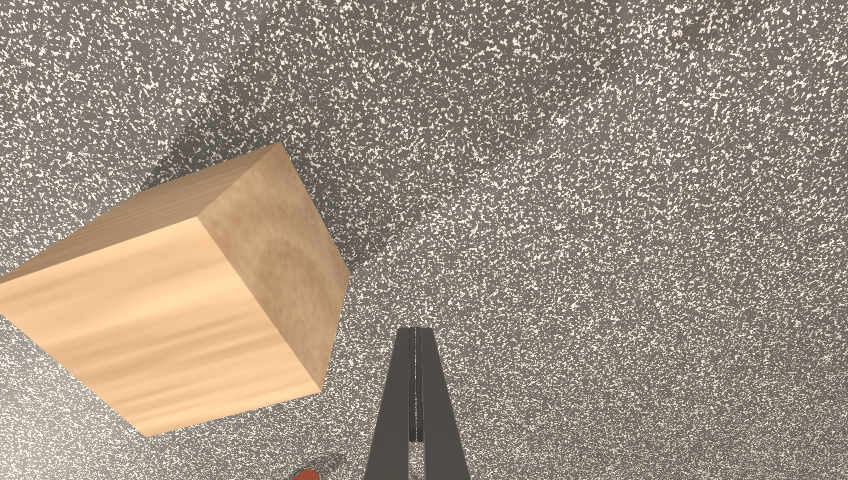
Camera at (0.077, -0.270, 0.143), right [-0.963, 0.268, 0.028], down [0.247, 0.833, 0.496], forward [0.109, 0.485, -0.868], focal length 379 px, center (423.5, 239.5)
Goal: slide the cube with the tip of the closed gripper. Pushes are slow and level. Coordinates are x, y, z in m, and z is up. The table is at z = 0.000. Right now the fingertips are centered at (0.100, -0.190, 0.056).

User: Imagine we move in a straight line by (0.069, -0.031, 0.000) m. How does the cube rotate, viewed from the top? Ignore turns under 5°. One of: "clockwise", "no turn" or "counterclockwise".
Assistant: counterclockwise

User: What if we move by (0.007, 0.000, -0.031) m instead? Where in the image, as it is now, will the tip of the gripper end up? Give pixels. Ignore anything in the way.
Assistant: (396, 278)

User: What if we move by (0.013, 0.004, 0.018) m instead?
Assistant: (373, 400)

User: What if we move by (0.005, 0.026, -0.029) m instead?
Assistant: (420, 329)
